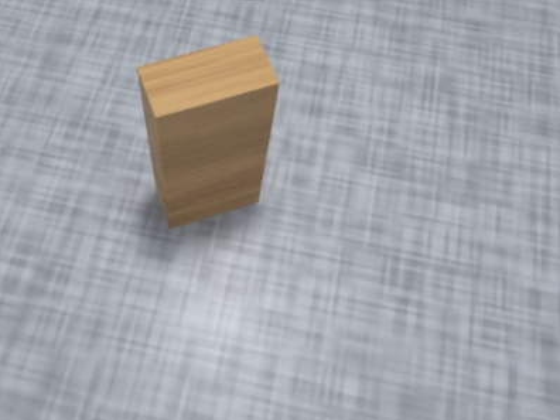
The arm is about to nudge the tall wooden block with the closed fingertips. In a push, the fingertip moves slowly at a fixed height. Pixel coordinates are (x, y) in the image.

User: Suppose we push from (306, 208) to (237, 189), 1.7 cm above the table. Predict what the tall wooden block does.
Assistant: It slides, and turns counterclockwise by about 10° (seen from above).
